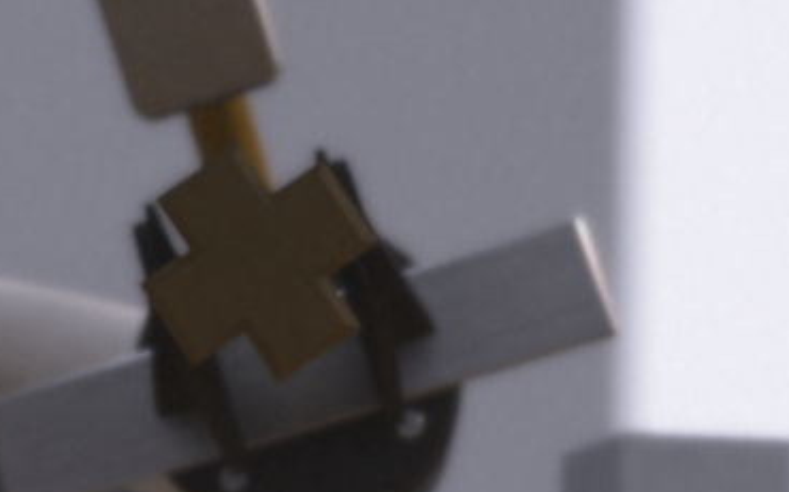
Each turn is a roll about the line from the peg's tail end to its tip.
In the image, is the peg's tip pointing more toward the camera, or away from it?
toward
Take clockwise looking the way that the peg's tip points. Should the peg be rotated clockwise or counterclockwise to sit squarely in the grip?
counterclockwise
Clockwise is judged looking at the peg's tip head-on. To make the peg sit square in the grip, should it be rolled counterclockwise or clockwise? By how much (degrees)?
17° clockwise
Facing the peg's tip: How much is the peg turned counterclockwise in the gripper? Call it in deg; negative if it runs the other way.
17
